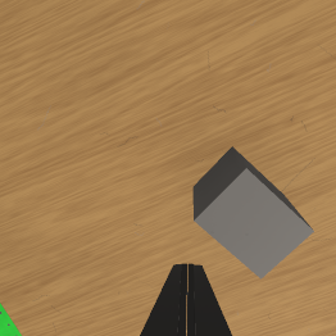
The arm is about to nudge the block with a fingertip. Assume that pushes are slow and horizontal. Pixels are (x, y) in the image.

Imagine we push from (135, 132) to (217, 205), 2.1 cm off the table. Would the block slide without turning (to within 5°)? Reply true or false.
false
